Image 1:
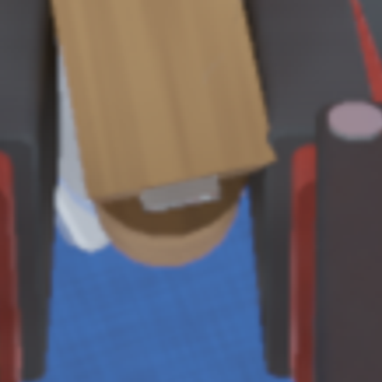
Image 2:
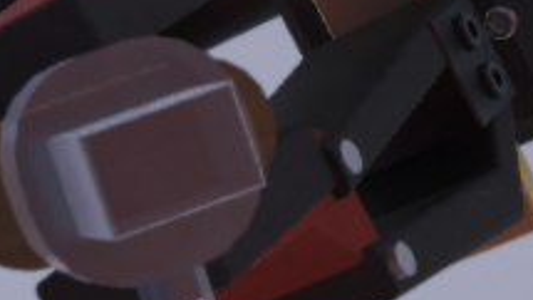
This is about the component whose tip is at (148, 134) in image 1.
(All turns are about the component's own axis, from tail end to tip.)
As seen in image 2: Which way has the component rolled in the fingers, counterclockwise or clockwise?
clockwise

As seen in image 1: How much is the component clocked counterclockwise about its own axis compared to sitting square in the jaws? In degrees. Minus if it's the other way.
+10

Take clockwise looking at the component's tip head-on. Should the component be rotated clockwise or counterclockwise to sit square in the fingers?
counterclockwise
